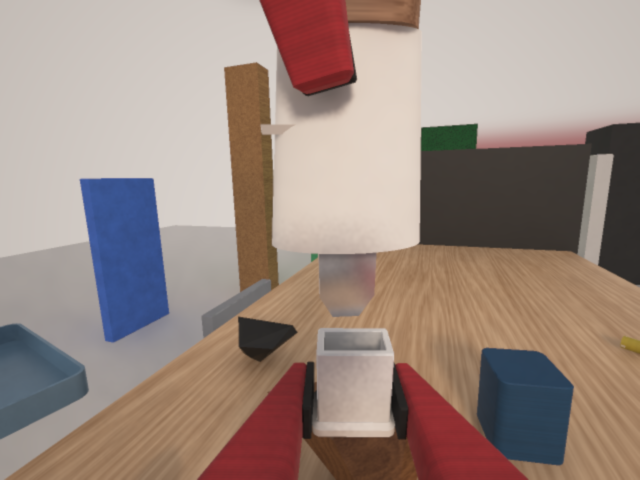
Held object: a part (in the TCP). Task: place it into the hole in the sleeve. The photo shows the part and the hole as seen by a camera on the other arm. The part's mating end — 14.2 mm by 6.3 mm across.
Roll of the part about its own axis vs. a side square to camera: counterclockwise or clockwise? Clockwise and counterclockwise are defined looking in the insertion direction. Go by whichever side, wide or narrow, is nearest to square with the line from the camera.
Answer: counterclockwise

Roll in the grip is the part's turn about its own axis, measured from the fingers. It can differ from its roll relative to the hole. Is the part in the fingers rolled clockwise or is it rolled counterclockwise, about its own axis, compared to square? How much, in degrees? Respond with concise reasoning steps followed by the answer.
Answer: Across its tip, its midline runs from (332, 313) to (358, 312)
Square in the fingers, that would run from (332, 311) to (357, 315)
So it's rolled about 20° counterclockwise
Answer: 20° counterclockwise

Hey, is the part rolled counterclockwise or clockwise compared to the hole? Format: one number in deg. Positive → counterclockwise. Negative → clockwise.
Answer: +4

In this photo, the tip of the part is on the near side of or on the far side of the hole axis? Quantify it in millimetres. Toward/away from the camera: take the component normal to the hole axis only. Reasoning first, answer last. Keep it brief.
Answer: Tip at (345, 313), hole at (353, 340)
Gap along the axis ≈ 6.6 mm
Pushed straight in, it lands at (344, 334)
Its miss has a component of 5.6 px to the far side
Scale that way ≈ 2.17 px/mm
Offset = 5.6 / 2.17 = 2.6 mm
Answer: 2.6 mm to the far side

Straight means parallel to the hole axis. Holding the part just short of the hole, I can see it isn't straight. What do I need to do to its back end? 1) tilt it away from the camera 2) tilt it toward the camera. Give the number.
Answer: 1

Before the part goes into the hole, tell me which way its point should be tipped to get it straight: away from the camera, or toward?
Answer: Toward
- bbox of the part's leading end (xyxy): [331, 309, 358, 317]
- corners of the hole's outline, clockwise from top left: (324, 331), (381, 331), (386, 349), (323, 349)
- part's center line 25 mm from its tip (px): (346, 226)
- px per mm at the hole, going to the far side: 2.2
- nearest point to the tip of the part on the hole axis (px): (354, 318)
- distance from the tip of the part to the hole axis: 3.6 mm
